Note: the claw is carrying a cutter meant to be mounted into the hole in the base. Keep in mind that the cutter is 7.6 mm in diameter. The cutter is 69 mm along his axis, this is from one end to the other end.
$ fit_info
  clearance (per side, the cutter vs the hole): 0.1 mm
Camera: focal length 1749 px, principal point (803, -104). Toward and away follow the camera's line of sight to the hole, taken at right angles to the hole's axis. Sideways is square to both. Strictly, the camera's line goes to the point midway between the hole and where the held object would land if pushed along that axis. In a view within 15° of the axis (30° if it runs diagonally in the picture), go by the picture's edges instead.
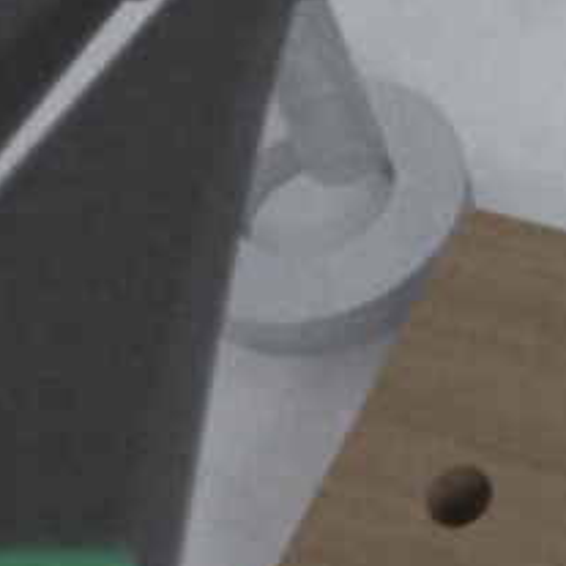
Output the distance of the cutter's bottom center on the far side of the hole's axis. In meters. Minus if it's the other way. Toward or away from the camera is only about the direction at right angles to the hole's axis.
0.003
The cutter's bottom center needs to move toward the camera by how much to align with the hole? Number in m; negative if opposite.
0.003
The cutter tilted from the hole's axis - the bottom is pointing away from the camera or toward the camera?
Toward
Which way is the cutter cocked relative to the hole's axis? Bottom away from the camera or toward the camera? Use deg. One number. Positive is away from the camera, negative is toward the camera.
-3
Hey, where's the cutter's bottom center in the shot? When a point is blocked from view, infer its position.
(348, 159)
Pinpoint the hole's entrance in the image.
(459, 495)
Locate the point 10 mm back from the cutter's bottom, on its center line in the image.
(318, 90)
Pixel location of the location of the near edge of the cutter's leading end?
(355, 182)
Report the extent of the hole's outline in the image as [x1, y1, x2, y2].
[425, 465, 492, 527]
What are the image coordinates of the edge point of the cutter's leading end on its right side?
(379, 147)
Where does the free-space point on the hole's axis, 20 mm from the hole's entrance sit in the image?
(430, 409)
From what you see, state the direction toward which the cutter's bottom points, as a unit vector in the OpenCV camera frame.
[0.09, 0.73, 0.68]
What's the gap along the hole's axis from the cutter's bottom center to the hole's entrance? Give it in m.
0.061 m
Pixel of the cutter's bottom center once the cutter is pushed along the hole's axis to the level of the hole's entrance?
(453, 475)
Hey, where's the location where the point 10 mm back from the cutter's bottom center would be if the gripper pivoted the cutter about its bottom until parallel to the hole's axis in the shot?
(325, 92)
